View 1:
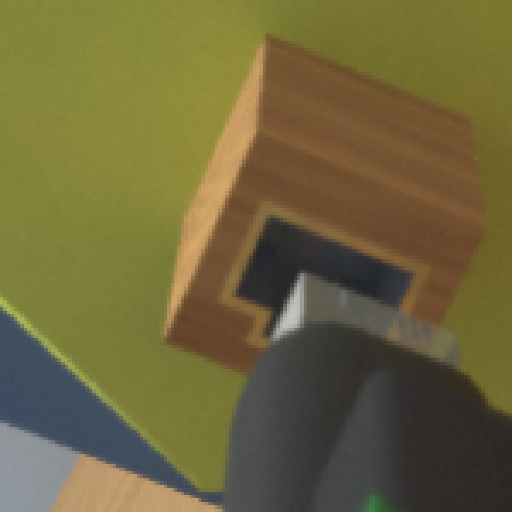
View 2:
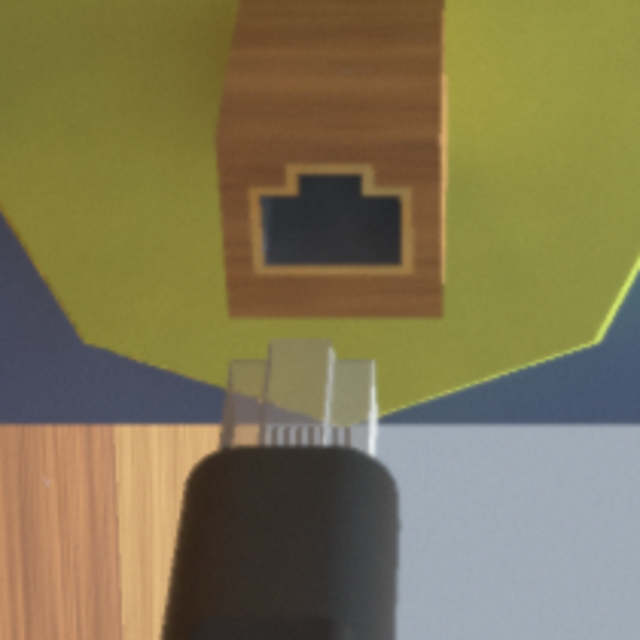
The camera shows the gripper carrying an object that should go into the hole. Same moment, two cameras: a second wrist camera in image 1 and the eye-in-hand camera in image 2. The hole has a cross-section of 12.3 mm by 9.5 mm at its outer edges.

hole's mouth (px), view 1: (324, 284)
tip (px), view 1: (361, 342)
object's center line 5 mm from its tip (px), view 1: (361, 369)
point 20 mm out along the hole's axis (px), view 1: (321, 384)
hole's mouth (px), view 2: (331, 231)
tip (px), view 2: (304, 391)
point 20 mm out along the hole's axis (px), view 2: (319, 364)
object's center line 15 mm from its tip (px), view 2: (292, 506)
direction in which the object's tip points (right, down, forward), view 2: [0.01, -0.59, 0.81]
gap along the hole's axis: 18.8 mm
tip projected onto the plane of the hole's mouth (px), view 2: (316, 265)
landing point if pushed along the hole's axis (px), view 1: (359, 251)
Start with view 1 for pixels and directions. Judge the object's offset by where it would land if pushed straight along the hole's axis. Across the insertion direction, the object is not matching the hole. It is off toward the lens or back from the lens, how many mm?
Toward the lens, 2.7 mm.
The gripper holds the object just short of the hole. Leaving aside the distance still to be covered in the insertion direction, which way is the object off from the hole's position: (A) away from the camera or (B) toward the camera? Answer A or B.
B
